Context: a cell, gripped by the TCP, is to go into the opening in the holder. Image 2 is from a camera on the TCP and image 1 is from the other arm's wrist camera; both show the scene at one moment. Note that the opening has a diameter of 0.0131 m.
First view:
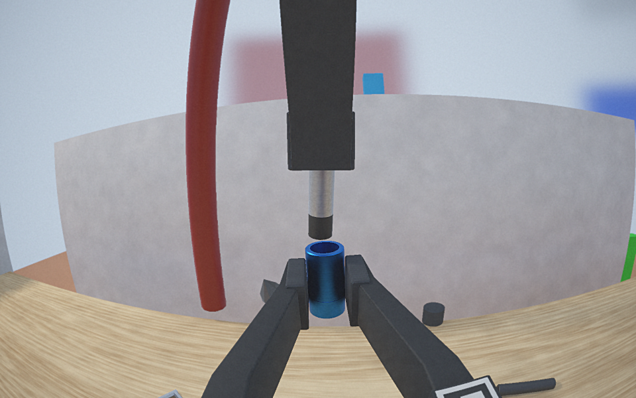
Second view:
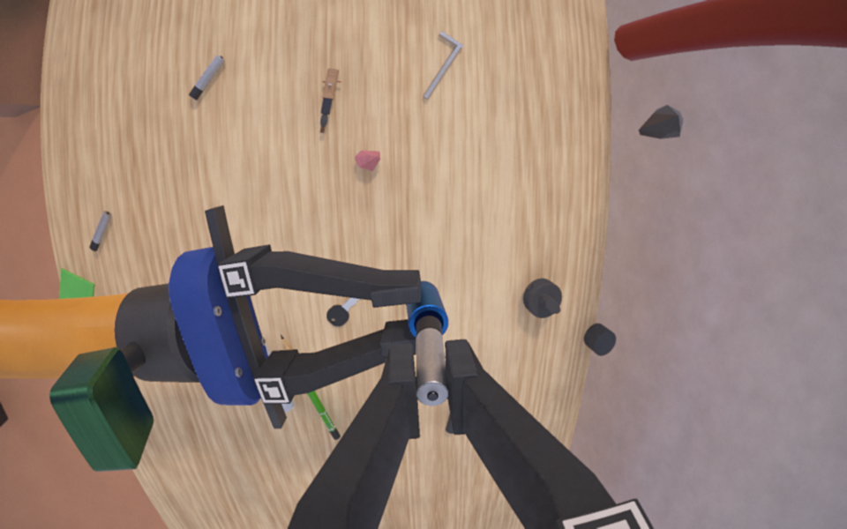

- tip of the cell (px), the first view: [320, 235]
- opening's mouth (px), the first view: [324, 247]
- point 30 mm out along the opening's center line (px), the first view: [321, 180]
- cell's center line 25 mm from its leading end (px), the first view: [321, 179]
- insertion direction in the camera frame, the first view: [0.05, 0.97, 0.22]
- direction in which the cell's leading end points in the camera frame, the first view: [-0.02, 0.95, 0.30]
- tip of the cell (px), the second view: [428, 326]
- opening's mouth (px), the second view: [428, 323]
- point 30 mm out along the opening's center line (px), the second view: [437, 358]
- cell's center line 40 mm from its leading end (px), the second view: [432, 387]
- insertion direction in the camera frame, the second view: [-0.09, -0.28, 0.96]
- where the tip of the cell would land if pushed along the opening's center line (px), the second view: [427, 320]
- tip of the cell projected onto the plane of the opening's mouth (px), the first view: [320, 248]
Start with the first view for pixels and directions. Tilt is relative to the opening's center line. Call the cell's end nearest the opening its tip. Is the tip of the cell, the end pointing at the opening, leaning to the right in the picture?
No
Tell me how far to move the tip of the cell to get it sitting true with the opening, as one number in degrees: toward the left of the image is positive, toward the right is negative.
-4°
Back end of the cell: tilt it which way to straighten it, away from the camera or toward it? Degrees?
Away from the camera, 5°
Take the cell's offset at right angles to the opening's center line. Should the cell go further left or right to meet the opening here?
right
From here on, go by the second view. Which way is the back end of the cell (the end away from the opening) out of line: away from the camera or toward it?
Away from the camera
